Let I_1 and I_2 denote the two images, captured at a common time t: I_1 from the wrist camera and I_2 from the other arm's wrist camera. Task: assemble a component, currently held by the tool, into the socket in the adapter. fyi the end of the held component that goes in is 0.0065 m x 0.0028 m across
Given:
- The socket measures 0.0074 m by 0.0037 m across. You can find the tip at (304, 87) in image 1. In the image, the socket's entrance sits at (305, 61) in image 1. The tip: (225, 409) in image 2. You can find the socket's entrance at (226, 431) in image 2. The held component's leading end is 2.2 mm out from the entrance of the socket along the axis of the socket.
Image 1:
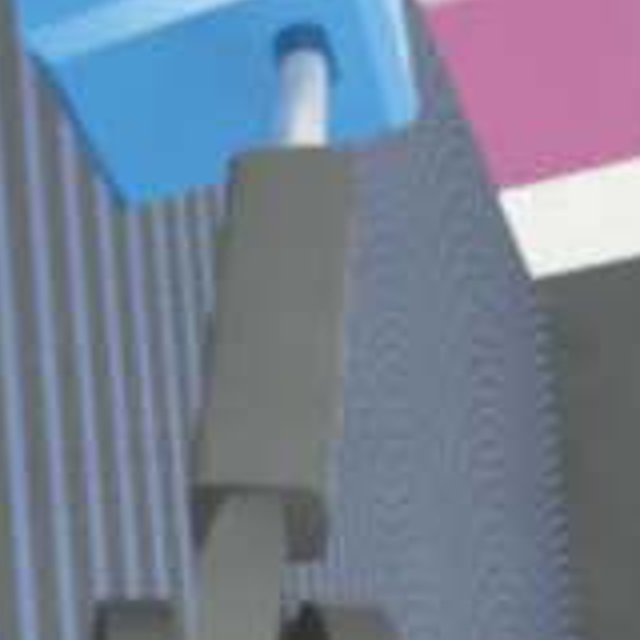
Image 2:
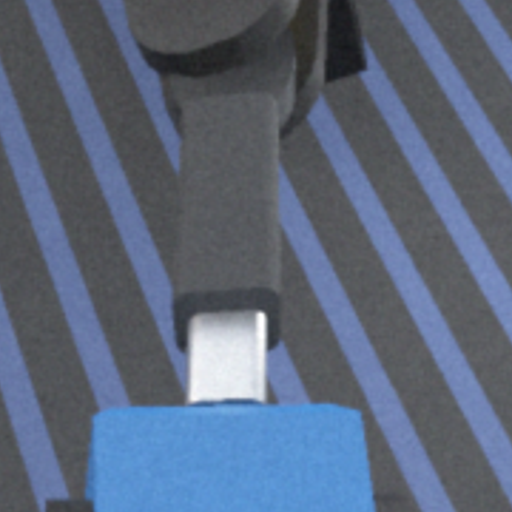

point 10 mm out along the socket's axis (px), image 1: (319, 184)
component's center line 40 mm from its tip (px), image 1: (247, 622)
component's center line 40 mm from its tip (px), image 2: (230, 87)
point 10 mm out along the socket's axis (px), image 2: (216, 325)
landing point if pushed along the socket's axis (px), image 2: (227, 433)
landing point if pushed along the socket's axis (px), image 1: (302, 61)
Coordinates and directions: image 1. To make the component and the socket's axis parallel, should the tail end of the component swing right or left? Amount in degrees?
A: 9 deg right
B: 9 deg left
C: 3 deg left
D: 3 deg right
A
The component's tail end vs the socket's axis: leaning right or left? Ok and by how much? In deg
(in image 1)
left, 9 deg
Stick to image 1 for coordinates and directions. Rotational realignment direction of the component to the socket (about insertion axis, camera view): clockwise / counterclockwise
counterclockwise
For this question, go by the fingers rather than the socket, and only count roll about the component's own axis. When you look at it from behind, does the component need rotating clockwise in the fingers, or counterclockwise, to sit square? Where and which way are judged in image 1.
clockwise
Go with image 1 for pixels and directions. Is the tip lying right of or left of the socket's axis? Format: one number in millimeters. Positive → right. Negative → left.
-0.2
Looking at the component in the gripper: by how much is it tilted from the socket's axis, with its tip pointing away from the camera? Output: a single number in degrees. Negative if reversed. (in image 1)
6
